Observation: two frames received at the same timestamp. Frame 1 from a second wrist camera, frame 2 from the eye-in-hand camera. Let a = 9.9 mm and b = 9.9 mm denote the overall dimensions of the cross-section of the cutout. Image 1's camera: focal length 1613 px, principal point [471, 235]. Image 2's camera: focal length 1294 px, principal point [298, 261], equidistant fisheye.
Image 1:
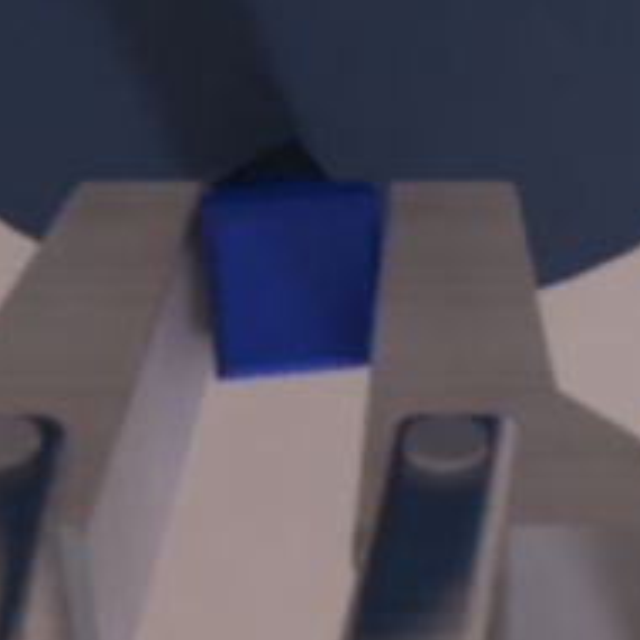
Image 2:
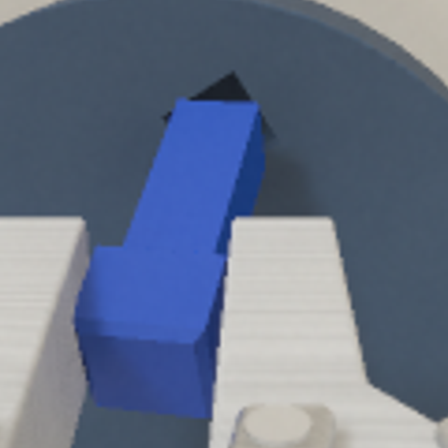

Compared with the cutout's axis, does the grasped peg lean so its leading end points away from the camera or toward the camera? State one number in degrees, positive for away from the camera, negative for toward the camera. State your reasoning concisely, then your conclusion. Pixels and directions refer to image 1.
Leading end at [275, 224]
30 mm back along its center line: [293, 276]
If it were straight, that would be at [256, 450]
The difference has a component of 142.3 px toward the camera
At about 9.7 px/mm, that's 142.3 / 9.7 = 14.7 mm
Its tail end leans asin(14.7 / 30) = 29° that way, so its leading end points away from the camera
Answer: 29
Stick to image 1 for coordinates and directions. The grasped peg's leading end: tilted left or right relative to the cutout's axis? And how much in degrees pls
Left, 3 deg
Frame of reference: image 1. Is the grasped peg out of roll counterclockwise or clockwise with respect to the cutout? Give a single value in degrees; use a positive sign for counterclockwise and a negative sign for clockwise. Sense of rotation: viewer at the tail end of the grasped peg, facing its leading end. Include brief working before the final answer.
Across its leading end, its midline runs from [225, 228] to [324, 220]
Matched to the cutout, that would run from [235, 253] to [314, 195]
So it's rolled about 33° clockwise
Answer: -33
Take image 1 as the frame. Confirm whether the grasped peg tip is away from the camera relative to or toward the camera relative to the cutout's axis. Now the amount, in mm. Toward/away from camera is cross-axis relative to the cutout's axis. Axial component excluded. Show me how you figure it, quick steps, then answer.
Image 1: leading end at [275, 224], cutout at [283, 196]
Image 2: leading end at [222, 133], cutout at [221, 129]
Let g be the gap along the axis, d the offset away from image 1's camera, and s the offset to the right in image 1
s ≈ -0.5 mm
In image 1 it looks 2.7 mm out along the axis: 0.58 g + 0.81 d = 2.7
In image 2 it looks 0.3 mm out along the axis: 0.22 g - 0.91 d + 0.36 s = 0.3
Solving: g = 4.0 mm, d = 0.4 mm
Answer: Away, 0.4 mm
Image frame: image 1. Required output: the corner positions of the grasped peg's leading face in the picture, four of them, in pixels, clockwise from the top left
[221, 179], [320, 171], [327, 268], [229, 276]
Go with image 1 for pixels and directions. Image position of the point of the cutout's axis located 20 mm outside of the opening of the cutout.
[272, 331]
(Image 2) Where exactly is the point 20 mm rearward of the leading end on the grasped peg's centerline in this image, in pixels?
[181, 259]
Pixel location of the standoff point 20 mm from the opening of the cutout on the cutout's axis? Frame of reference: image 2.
[200, 167]
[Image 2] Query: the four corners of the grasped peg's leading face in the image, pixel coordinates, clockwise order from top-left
[177, 99], [259, 103], [265, 167], [187, 162]
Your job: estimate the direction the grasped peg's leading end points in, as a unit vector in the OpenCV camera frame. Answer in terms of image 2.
[0.17, -0.71, 0.69]
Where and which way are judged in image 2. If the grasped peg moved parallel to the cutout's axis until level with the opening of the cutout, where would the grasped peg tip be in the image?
[225, 126]
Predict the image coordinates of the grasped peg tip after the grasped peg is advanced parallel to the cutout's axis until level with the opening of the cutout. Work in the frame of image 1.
[277, 199]
